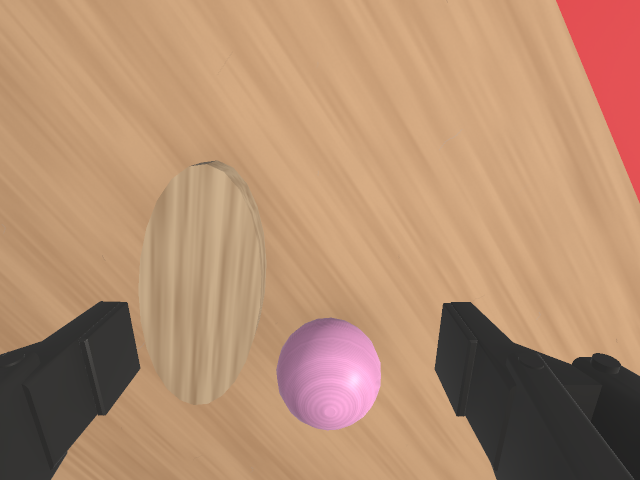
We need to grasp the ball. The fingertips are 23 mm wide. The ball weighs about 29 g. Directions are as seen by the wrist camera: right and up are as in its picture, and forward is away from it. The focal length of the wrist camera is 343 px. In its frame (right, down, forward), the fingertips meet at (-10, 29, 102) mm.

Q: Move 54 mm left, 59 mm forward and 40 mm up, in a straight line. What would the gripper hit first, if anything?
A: The table

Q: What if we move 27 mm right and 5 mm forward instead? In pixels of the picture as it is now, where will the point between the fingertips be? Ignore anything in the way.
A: (374, 332)

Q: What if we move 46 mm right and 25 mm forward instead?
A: (416, 317)
